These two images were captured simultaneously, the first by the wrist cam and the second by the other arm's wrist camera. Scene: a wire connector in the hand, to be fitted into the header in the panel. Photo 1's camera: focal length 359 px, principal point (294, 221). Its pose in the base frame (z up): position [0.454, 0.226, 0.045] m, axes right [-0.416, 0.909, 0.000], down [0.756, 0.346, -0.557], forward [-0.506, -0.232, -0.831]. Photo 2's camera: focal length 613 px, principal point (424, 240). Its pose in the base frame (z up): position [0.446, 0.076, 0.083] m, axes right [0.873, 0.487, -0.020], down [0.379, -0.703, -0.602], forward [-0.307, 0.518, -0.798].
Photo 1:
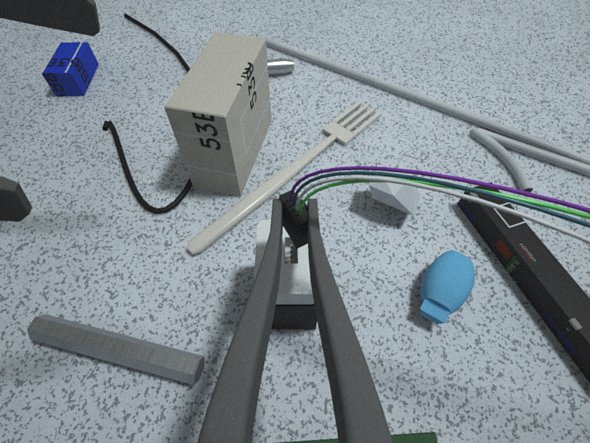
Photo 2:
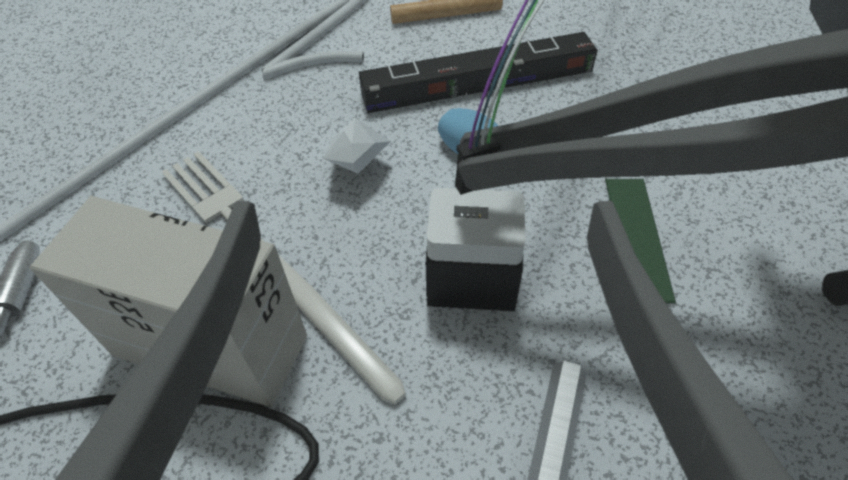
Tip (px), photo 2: (472, 186)
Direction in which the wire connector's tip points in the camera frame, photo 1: [0.00, 0.50, 0.86]
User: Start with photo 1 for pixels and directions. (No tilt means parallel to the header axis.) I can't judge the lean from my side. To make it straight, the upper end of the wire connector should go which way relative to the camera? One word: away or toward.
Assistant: away
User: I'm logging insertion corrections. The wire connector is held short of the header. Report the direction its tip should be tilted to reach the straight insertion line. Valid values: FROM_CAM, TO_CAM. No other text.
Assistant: TO_CAM
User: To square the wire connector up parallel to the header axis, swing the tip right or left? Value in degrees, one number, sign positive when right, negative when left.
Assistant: +0.2
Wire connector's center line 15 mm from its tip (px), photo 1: (295, 212)
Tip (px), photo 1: (295, 234)
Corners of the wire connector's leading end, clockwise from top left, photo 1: (282, 225), (293, 220), (308, 243), (296, 249)
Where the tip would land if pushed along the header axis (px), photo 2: (471, 208)
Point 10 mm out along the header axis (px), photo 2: (472, 192)
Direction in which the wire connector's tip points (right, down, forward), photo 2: [-0.04, 0.60, 0.80]
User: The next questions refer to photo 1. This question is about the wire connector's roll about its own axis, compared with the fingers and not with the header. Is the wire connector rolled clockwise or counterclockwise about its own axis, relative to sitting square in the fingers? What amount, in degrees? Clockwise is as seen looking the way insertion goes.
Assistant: Counterclockwise, 28.4°
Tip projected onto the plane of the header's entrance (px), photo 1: (295, 250)
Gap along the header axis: 11.3 mm
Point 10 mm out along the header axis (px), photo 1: (291, 236)
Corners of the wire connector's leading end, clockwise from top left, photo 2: (454, 186), (484, 176), (491, 186), (460, 195)
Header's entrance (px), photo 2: (471, 212)
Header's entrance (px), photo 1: (291, 250)
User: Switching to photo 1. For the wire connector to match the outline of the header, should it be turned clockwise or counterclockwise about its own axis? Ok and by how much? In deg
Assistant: Clockwise, 28.4°
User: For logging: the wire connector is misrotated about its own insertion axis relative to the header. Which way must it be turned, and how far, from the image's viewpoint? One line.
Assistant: clockwise 28.4 degrees
